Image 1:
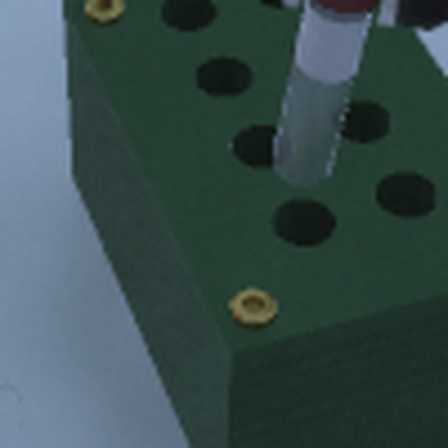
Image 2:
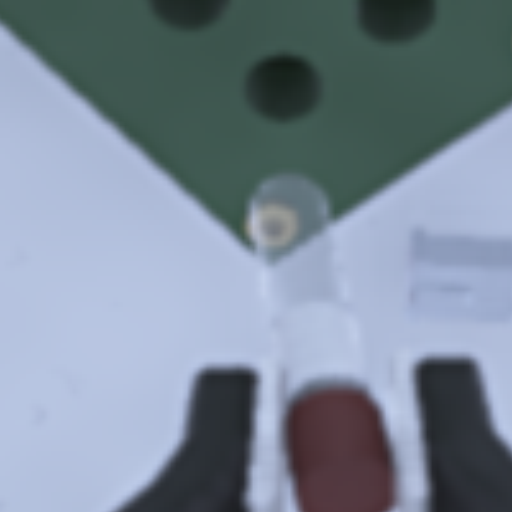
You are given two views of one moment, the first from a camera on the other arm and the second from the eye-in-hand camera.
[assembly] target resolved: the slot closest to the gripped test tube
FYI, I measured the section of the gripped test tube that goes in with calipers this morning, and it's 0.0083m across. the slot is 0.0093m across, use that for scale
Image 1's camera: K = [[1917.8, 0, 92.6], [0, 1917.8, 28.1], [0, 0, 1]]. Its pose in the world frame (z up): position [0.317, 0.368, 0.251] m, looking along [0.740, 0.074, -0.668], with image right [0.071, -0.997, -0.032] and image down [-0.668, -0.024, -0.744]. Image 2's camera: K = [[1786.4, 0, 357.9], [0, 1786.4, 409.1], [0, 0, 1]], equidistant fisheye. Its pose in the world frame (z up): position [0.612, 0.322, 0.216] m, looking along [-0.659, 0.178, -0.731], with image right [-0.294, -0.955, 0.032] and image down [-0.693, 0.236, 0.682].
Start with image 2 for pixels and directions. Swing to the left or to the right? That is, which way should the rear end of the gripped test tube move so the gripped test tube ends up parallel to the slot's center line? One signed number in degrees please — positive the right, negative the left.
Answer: -7

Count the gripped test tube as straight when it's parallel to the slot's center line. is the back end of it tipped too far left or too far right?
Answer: right

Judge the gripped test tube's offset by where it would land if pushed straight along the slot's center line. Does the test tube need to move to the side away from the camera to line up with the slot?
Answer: No

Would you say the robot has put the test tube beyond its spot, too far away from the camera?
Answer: Yes

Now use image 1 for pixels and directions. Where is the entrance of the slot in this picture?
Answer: [303, 222]

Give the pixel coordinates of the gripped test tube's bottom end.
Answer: [300, 166]

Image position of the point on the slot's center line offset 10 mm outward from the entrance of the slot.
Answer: [306, 174]

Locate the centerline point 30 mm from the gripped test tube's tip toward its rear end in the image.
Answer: [337, 13]

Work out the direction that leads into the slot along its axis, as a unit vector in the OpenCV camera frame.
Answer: [0.03, 0.74, 0.67]

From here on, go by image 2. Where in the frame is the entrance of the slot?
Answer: [283, 88]

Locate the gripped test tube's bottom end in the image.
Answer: [286, 203]

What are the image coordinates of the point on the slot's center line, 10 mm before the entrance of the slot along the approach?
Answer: [283, 137]

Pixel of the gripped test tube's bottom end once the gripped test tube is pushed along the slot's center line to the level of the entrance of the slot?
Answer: [286, 121]

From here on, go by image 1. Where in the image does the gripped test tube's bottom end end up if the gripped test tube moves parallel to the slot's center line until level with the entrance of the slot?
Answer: [296, 244]
